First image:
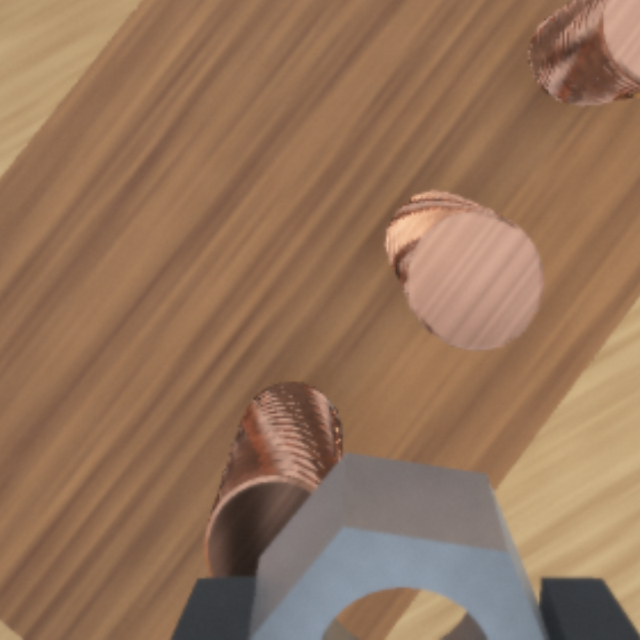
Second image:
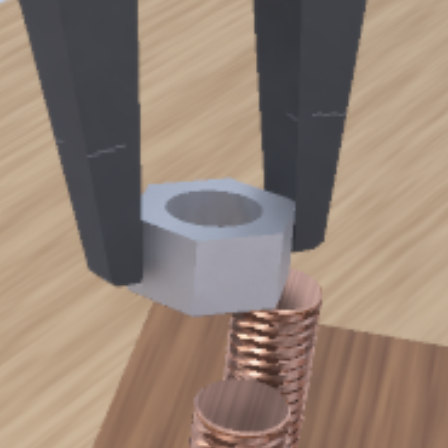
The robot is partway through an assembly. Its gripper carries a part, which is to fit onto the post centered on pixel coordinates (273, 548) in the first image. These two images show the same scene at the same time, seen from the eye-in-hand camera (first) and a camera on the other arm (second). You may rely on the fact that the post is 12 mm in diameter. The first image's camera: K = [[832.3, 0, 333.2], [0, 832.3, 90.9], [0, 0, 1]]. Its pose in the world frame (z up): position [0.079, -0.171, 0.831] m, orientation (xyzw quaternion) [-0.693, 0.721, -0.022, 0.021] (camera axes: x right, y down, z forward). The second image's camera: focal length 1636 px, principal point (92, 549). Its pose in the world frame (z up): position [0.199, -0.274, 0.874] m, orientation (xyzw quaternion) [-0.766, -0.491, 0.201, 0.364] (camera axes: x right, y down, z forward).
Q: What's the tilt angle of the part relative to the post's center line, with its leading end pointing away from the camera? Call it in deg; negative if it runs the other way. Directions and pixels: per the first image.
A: -8

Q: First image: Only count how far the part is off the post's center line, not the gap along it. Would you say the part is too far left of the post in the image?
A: No

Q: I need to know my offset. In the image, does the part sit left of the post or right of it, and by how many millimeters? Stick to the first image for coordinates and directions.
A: Right of it, 10.1 mm

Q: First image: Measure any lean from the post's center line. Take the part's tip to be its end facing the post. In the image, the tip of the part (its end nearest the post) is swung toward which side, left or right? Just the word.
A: right

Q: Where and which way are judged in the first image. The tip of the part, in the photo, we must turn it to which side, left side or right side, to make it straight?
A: left

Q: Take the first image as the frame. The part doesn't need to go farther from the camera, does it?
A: No, it doesn't.

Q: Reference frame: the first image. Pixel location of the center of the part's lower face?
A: (398, 576)

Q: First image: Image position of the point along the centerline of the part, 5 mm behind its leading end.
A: (401, 620)

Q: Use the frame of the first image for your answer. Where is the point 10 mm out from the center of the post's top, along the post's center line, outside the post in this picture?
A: (263, 618)

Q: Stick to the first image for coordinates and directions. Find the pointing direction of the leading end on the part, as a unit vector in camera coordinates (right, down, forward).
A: [0.03, -0.07, 1.00]

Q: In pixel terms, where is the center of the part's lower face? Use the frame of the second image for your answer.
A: (208, 283)

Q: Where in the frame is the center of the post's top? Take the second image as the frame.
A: (279, 287)

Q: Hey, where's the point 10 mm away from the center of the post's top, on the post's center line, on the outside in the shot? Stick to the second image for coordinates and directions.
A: (288, 220)

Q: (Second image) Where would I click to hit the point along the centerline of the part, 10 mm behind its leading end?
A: (213, 209)

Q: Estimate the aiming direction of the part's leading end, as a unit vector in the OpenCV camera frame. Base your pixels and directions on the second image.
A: [-0.02, 0.84, 0.55]

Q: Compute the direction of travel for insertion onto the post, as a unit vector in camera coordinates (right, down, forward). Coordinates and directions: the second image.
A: [-0.05, 0.75, 0.65]

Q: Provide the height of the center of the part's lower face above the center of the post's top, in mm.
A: 2.0

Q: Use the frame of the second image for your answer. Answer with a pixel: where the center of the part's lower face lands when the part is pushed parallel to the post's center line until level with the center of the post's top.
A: (207, 296)

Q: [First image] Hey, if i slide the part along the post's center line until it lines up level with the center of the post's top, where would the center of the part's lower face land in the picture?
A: (396, 563)

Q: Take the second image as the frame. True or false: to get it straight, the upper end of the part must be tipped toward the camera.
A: True

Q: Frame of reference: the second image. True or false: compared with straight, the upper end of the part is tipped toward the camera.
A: False
